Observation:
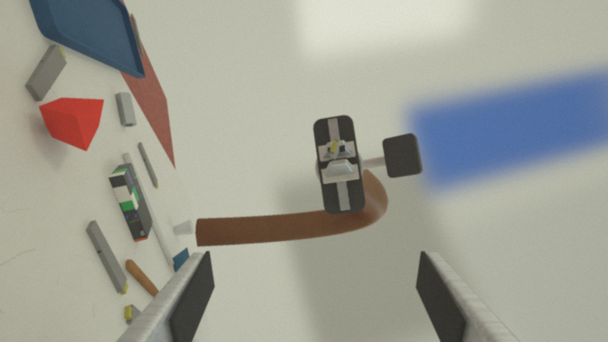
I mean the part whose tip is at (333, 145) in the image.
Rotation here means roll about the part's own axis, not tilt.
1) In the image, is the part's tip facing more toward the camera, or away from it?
toward
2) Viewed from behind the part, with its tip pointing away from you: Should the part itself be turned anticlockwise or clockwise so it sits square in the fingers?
clockwise
